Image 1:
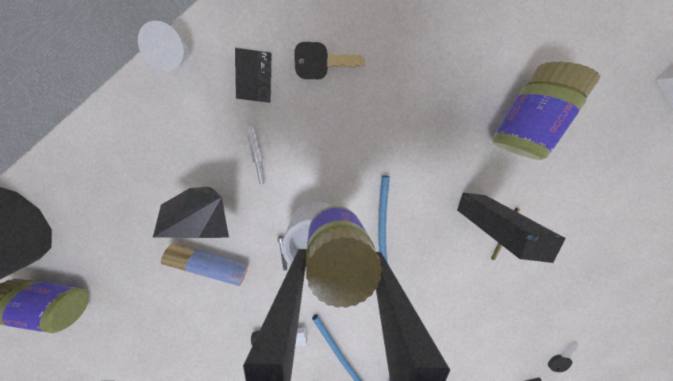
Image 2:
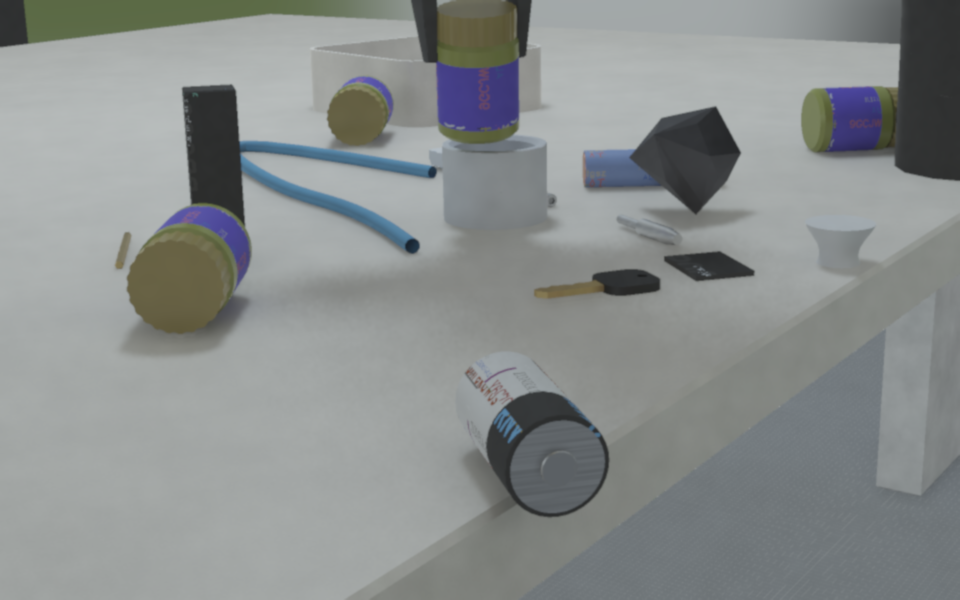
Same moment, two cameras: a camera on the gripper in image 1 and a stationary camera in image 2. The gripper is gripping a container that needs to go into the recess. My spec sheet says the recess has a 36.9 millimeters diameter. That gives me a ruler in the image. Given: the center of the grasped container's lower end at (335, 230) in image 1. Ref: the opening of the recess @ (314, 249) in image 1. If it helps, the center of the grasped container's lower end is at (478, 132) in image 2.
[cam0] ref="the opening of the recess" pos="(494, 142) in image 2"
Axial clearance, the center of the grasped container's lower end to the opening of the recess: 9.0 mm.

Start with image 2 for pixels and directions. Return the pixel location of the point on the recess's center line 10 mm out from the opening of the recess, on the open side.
(493, 120)
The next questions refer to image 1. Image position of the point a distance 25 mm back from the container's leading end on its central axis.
(338, 246)
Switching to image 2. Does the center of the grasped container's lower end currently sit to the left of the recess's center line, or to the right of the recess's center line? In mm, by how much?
Left, 7 mm
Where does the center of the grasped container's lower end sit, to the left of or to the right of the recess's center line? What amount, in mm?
Left, 7 mm
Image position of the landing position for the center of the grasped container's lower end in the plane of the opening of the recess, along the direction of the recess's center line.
(479, 152)
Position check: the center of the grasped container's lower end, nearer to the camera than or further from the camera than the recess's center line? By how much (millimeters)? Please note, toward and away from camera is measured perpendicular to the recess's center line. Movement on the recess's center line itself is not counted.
Nearer, 23 mm
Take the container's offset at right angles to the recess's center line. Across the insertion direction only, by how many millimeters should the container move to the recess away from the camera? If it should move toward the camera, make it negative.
+23 mm
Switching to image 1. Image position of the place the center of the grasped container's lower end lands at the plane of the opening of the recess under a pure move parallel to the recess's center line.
(335, 224)
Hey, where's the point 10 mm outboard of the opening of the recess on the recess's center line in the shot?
(313, 257)
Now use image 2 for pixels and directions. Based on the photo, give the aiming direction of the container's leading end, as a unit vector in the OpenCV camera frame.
[0.02, 0.90, 0.43]
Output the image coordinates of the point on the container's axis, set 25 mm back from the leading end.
(477, 75)
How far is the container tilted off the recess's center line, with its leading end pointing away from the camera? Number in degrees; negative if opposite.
9
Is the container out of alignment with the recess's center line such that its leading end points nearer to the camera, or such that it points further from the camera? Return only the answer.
Further
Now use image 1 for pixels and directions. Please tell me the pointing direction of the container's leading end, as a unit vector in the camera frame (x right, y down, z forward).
[-0.08, -0.16, 0.98]
